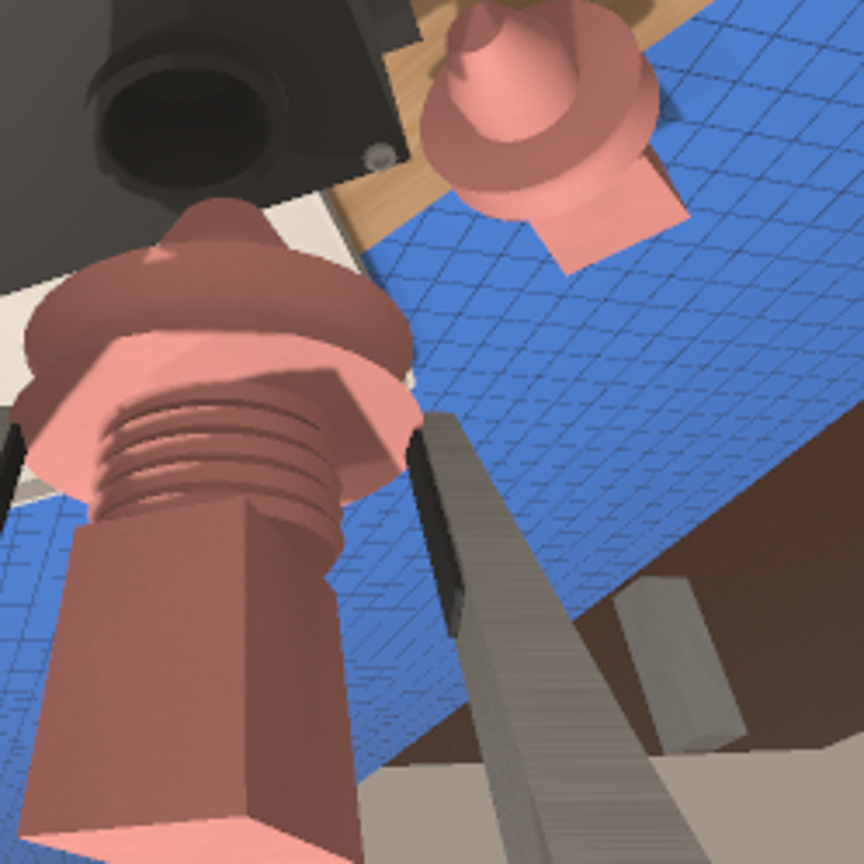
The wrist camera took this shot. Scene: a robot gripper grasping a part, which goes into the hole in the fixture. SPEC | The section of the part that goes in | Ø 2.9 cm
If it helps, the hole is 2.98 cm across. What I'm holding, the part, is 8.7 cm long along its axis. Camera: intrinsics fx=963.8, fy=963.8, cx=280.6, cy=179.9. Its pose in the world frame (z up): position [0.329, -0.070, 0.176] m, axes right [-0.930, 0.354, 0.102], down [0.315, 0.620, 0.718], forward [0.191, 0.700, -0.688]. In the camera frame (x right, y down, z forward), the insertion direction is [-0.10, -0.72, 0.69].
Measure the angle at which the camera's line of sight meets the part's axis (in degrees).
51°
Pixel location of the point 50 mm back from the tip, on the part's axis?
[216, 516]
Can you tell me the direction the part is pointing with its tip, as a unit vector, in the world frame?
[-0.09, 0.00, -1.00]
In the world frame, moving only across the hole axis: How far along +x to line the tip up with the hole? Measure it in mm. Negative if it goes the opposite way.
3.4
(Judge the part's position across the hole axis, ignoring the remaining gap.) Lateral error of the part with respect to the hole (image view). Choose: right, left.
Right
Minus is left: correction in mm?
-5.2 mm
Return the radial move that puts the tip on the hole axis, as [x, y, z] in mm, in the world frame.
[3.4, -5.6, 0.0]
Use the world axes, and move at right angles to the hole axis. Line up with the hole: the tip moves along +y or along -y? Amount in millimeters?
-y, 5.6 mm
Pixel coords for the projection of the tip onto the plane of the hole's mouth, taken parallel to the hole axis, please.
[217, 147]
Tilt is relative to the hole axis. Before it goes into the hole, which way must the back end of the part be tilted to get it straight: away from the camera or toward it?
The back end must be tilted 2° toward the camera.
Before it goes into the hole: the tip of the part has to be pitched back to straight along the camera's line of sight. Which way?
Away from the lens
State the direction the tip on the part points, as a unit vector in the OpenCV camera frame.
[-0.02, -0.74, 0.67]
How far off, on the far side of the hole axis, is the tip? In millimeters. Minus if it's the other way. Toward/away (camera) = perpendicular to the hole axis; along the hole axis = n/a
4.0
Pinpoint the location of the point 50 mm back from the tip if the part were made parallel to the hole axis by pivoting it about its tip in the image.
[247, 510]
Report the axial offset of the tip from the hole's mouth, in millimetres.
19.2 mm
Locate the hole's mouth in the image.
[187, 133]
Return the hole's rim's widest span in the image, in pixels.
167 px
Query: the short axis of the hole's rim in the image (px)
121 px
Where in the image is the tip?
[224, 227]
